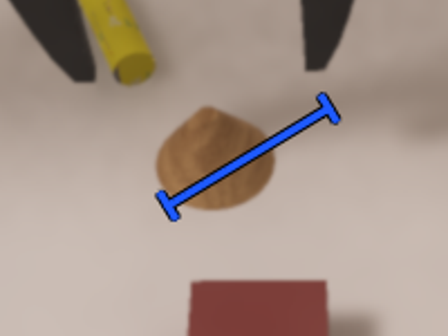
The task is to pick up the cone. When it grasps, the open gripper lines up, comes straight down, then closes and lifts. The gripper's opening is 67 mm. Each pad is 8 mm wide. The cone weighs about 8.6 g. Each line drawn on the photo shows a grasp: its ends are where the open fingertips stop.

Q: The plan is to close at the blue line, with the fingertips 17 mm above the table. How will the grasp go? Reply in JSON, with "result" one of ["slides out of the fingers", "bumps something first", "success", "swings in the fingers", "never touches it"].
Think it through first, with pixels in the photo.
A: Open fingertips: (167, 205) and (328, 108)
Way in: clear.
Between the pads: nothing. They close 4 mm to the side of it.
Answer: {"result": "never touches it"}
